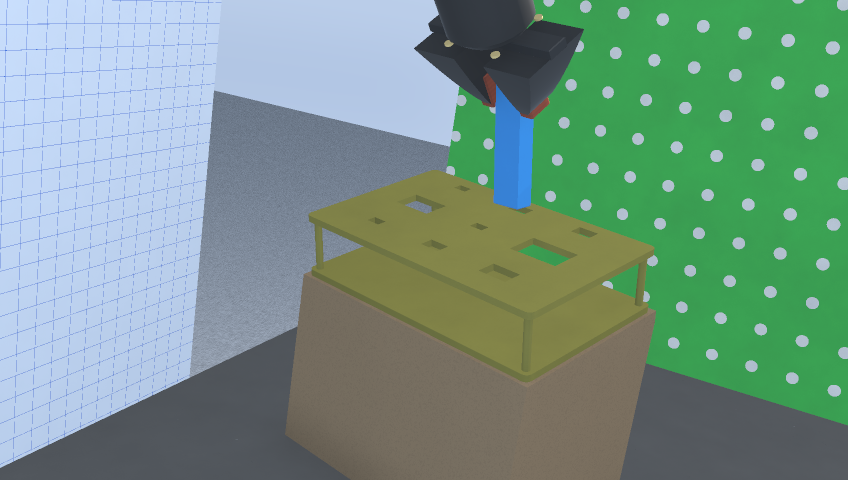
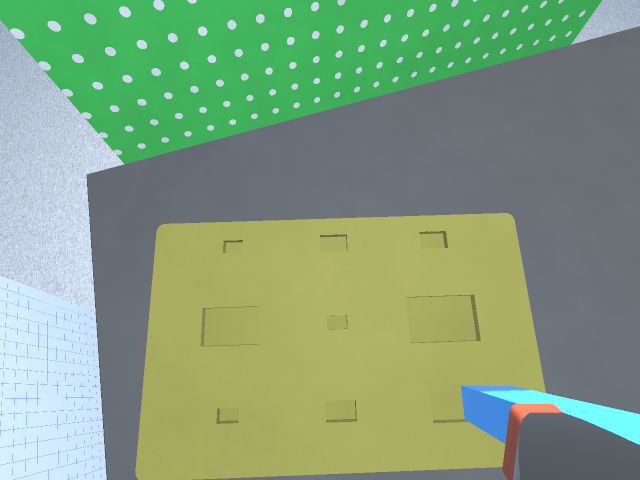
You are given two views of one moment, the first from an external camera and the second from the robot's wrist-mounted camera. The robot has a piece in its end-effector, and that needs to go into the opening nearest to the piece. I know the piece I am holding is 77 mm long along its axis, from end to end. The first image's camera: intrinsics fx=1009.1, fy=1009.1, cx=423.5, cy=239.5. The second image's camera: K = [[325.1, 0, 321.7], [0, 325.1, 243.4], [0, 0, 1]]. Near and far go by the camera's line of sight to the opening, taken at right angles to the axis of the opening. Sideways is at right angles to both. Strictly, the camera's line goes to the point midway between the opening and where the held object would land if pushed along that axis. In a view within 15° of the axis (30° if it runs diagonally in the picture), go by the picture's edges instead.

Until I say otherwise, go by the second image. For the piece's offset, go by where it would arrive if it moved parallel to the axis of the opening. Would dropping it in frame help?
Yes
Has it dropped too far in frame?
No
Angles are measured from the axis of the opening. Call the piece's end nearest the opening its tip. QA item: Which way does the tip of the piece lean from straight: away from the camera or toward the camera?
The tip leans 7° away from the camera.
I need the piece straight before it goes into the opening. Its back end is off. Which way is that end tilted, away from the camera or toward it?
Toward the camera.
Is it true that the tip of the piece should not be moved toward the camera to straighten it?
No
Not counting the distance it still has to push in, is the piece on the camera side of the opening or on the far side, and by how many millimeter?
On the camera side, 6.6 mm.
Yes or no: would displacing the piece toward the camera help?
No
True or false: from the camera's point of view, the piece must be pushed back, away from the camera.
True
